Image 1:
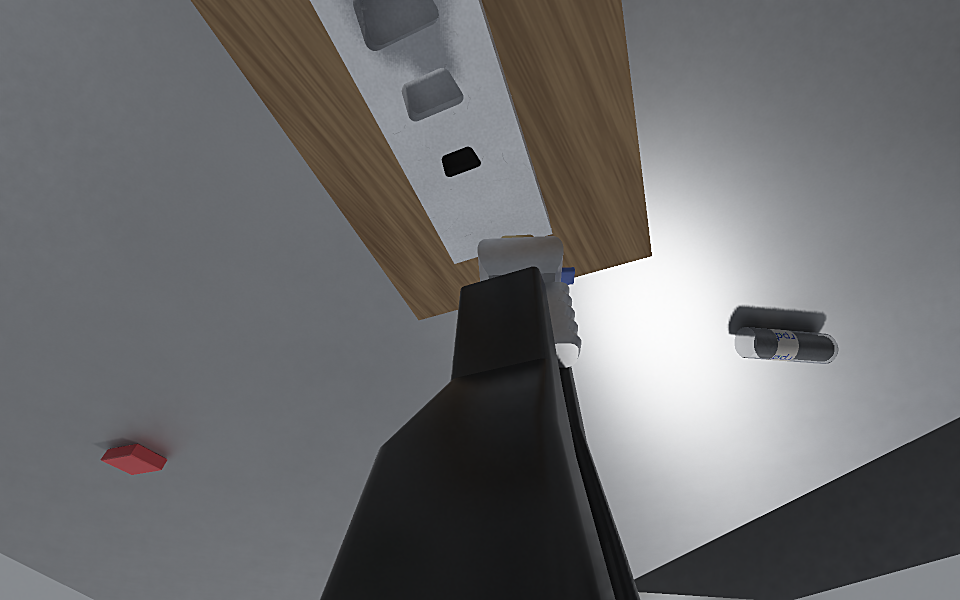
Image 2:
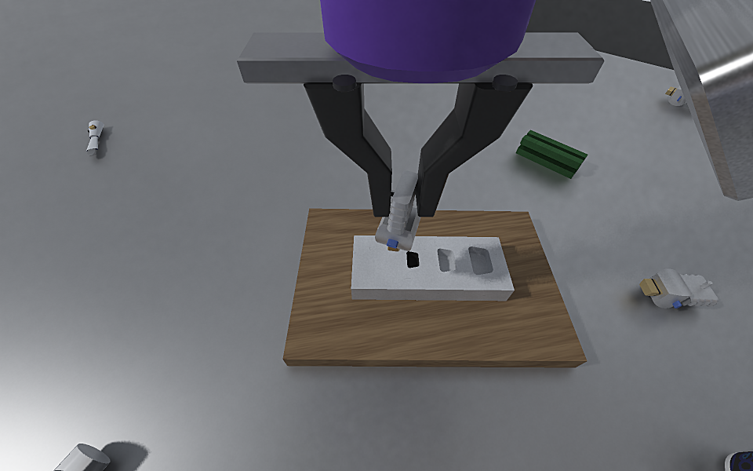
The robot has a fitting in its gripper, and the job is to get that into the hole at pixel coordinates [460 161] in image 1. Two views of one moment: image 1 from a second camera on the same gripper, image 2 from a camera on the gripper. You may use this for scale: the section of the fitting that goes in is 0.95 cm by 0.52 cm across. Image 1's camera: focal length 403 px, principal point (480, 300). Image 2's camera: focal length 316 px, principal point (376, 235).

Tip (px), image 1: (517, 244)
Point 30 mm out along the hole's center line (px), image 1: (454, 221)
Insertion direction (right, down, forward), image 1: [0.01, -0.69, 0.73]
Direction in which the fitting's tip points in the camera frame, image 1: [0.02, -0.66, 0.75]
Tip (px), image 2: (395, 243)
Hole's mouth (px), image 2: (412, 259)
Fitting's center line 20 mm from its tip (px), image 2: (401, 213)
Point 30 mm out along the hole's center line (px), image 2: (420, 223)
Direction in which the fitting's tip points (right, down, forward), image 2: [-0.06, 0.61, 0.79]
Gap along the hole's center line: 29.0 mm
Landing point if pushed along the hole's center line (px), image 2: (391, 277)
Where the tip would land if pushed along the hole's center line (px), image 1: (511, 185)
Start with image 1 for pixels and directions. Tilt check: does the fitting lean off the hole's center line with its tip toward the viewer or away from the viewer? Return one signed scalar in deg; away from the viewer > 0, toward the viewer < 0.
2
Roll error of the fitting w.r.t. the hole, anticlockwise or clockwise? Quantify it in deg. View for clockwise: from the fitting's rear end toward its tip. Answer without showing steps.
18° clockwise
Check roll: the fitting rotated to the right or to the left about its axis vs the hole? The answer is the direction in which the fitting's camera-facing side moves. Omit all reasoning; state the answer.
Right
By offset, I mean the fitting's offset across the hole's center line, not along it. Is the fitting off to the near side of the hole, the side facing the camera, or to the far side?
far
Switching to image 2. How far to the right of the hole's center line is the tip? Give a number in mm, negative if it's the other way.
-9.5
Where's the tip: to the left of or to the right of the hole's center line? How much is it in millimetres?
9.5 mm left
